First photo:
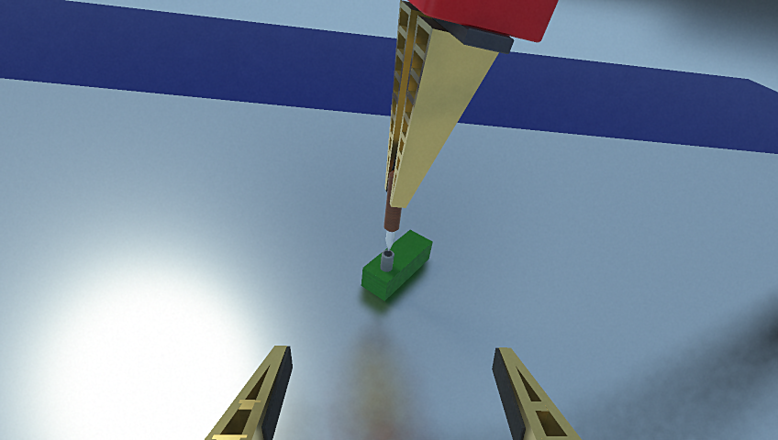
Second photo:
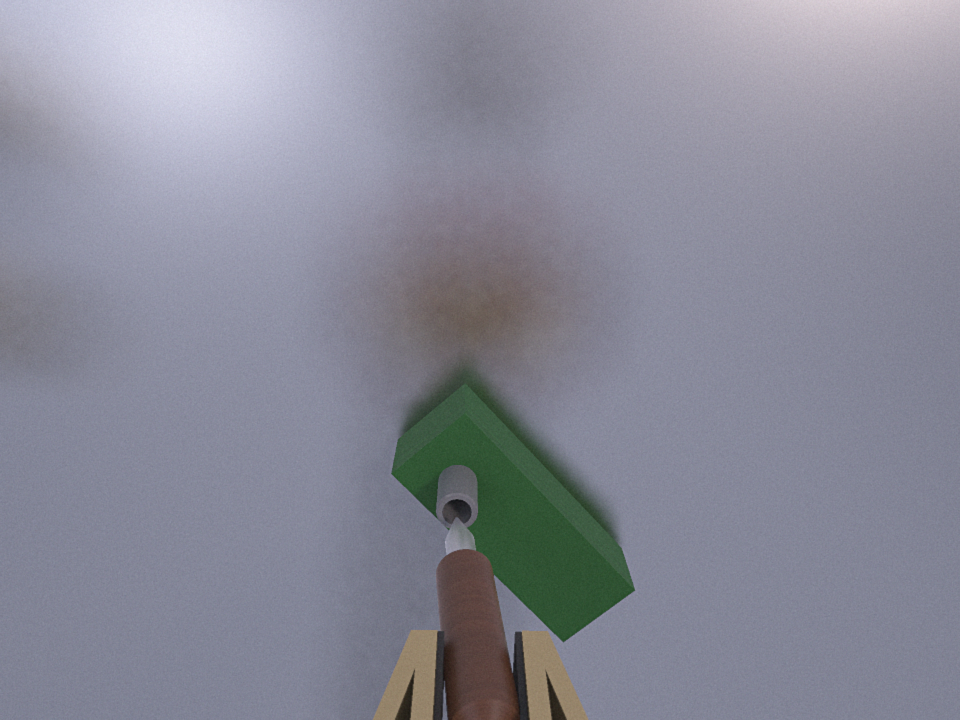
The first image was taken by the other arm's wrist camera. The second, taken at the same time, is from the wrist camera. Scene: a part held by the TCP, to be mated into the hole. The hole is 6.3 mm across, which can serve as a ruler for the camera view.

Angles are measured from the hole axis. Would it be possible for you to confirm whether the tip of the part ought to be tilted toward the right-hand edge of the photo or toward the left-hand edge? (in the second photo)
It ought to be tilted toward the right-hand edge.
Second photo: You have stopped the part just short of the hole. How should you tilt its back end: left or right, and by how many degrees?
Left, 4.8°
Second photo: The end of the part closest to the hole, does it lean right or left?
It leans left.
